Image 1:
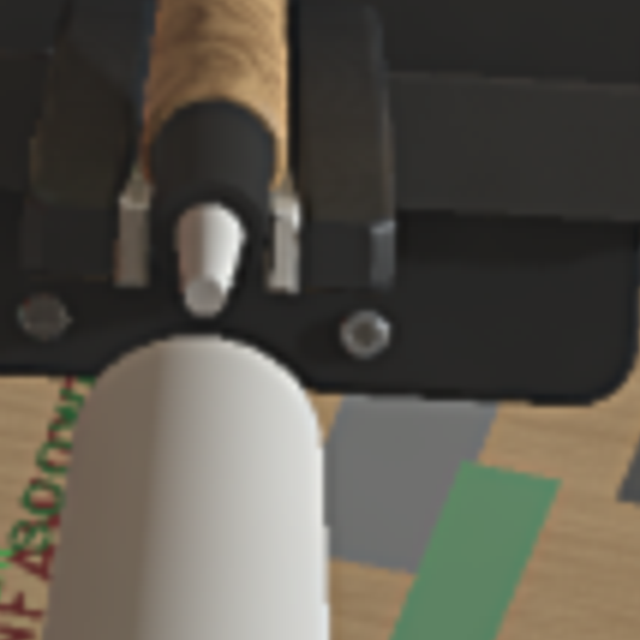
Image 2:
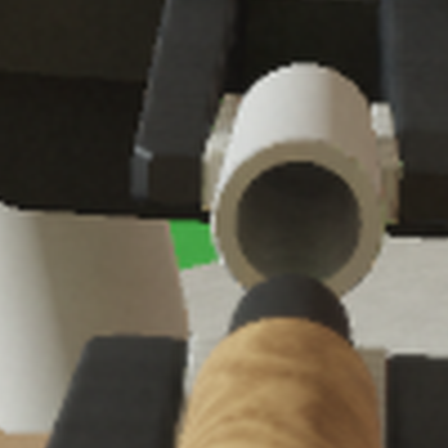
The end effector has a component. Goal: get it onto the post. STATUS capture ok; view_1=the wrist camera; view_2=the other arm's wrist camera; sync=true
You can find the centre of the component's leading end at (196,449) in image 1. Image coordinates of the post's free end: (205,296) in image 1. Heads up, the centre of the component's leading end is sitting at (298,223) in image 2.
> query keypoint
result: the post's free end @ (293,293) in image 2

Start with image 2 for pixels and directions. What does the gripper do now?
It's lined up and straight, so guide it straight on.
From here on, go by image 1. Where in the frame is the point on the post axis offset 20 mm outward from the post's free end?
(197,429)
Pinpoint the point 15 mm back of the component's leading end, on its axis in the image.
(189,575)
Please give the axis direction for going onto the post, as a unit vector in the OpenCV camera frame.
[0.01, -0.34, 0.94]
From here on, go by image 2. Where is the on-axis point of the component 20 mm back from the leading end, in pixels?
(301,175)
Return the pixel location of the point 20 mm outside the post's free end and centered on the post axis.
(297,230)
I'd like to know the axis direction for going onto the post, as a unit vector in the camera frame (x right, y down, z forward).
[0.01, 0.07, -1.00]
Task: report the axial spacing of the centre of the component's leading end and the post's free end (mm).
22.7
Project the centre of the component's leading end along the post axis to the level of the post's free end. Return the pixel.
(293,293)
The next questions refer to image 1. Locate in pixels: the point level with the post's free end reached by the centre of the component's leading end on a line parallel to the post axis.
(205,296)
